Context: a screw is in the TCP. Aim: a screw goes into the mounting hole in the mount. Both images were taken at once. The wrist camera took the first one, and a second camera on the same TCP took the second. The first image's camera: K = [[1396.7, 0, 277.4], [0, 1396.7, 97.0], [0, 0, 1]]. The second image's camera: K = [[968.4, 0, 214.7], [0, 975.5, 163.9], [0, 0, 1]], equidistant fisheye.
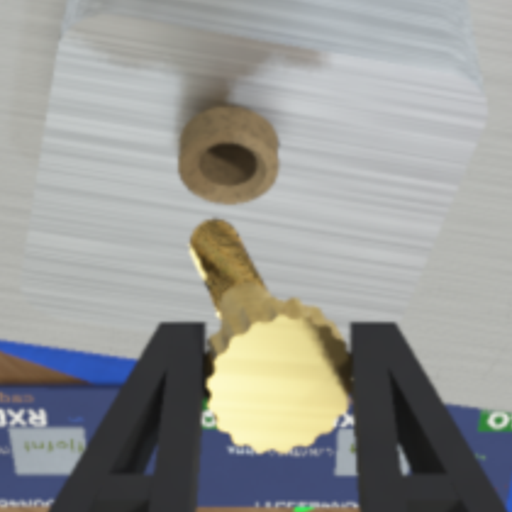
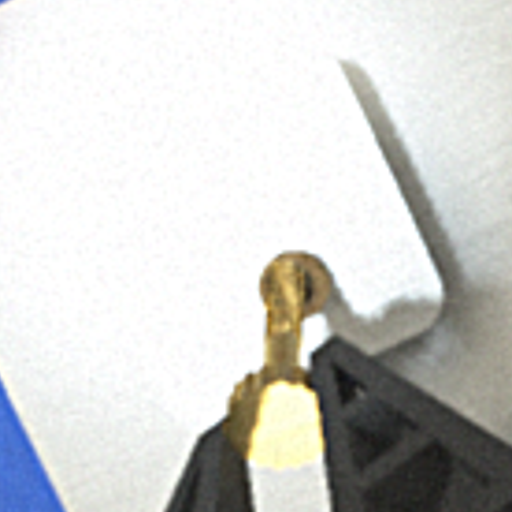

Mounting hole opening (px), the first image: (228,170)
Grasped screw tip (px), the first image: (213,240)
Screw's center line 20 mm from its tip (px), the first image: (248,313)
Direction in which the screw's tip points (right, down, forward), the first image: [-0.23, -0.29, 0.93]
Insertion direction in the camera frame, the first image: [0.00, -0.64, 0.77]
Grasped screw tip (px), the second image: (284,275)
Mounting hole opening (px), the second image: (292,287)
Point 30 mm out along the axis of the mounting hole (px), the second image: (274,316)
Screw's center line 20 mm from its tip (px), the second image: (282,353)
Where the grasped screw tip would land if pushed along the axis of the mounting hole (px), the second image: (289,269)
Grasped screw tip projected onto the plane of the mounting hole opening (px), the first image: (215,186)
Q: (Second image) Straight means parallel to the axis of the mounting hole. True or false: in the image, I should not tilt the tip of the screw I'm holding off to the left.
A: True
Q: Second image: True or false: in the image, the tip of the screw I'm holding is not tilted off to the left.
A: False
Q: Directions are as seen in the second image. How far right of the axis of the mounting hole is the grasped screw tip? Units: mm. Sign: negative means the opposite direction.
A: -0.4
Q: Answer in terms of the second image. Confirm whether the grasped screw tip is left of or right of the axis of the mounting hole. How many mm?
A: 0.4 mm left
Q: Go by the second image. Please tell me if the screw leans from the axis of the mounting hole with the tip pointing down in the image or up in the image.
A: Up
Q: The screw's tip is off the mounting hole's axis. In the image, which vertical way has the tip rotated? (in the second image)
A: Up
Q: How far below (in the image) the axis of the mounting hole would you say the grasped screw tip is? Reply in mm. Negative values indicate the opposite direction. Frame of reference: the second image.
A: -3.1
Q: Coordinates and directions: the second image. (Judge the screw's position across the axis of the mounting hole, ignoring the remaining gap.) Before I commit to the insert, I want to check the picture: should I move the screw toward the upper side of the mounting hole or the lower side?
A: Move it toward the lower side in the picture.
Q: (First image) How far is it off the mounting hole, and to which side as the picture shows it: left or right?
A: 1.4 mm to the left
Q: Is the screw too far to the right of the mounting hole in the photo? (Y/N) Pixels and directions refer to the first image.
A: N
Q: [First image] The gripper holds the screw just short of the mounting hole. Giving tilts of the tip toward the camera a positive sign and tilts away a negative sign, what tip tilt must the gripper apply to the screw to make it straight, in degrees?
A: +23°
